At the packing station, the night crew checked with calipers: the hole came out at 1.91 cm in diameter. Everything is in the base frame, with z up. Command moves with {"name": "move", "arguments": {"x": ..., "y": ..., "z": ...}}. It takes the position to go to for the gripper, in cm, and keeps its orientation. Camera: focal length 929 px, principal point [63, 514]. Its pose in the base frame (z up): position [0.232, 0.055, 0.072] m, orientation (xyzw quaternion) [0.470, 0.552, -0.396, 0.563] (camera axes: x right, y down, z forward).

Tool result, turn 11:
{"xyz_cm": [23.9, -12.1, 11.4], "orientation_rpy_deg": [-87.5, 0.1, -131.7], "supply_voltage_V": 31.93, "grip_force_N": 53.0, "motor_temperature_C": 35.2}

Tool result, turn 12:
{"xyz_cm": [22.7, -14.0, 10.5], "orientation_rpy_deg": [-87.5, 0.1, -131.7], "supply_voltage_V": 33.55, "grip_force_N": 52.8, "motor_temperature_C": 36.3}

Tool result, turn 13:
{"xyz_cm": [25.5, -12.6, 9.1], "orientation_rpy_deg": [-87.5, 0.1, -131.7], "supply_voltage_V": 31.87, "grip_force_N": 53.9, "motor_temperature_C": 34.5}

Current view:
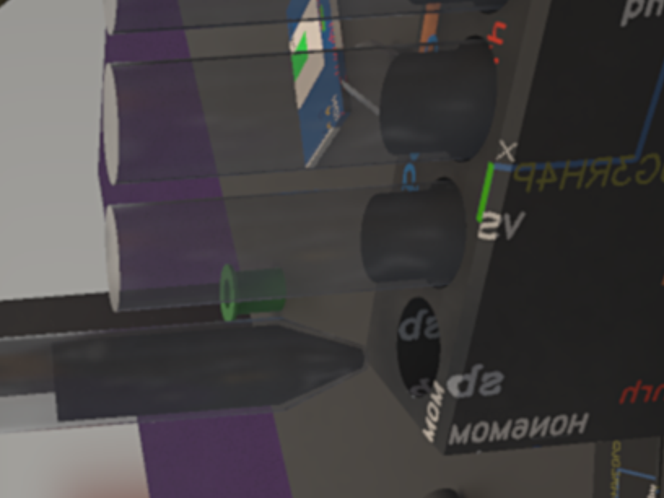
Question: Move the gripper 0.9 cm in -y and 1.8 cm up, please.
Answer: {"name": "move", "arguments": {"x": 25.5, "y": -13.5, "z": 10.9}}

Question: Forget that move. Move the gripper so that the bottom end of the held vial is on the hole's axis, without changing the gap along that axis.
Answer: {"name": "move", "arguments": {"x": 25.4, "y": -12.6, "z": 9.1}}
